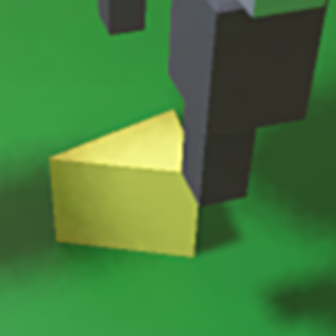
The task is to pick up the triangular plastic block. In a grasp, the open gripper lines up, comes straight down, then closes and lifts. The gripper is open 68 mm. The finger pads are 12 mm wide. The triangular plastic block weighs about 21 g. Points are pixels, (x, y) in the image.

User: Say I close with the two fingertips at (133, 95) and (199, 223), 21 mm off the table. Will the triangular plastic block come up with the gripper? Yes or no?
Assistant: Yes
